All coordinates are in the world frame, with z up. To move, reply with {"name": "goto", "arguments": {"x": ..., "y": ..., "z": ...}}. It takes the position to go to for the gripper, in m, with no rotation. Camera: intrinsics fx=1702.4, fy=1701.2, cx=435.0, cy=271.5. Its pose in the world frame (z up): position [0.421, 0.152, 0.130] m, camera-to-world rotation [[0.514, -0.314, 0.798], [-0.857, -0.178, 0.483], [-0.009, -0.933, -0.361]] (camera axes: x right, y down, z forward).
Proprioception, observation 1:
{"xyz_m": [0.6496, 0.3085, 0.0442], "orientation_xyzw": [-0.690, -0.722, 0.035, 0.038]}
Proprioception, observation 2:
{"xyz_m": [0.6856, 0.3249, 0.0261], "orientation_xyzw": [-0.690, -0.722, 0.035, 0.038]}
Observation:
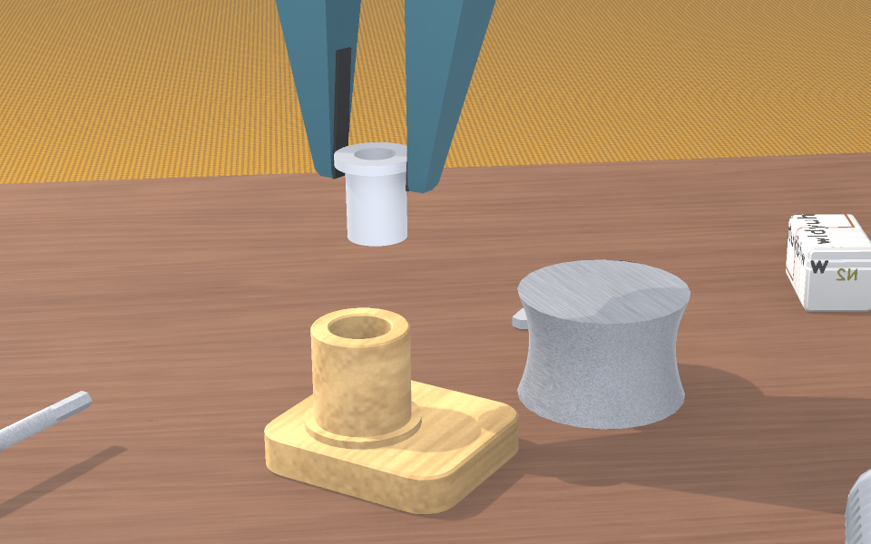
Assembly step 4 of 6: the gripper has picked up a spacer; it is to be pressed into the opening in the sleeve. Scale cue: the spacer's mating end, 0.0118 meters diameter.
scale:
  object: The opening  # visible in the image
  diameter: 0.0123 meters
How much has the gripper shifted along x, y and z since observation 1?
[0.0360, 0.0164, -0.0181]
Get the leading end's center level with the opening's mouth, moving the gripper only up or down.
{"name": "goto", "arguments": {"x": 0.6856, "y": 0.3249, "z": 0.0095}}
